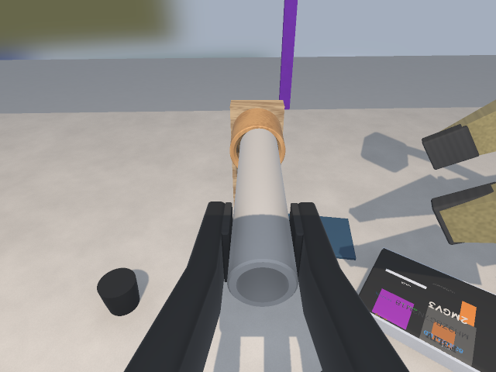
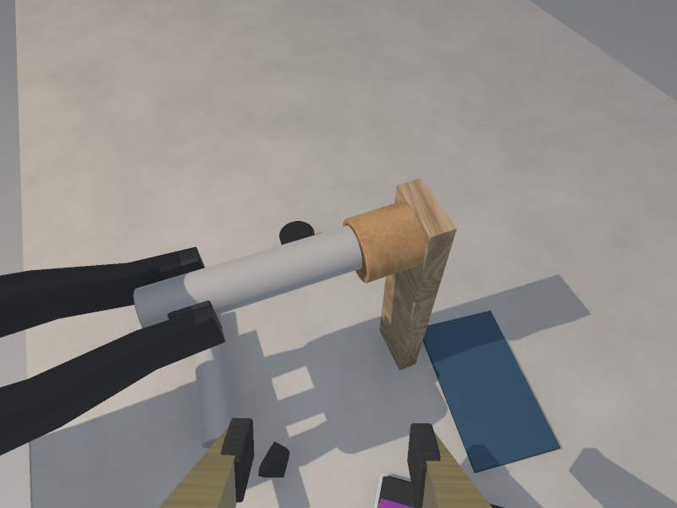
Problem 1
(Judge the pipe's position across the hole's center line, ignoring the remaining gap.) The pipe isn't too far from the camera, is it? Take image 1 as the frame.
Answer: No, it isn't.
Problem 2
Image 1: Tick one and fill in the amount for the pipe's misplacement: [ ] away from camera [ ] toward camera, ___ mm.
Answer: Toward camera, 4 mm
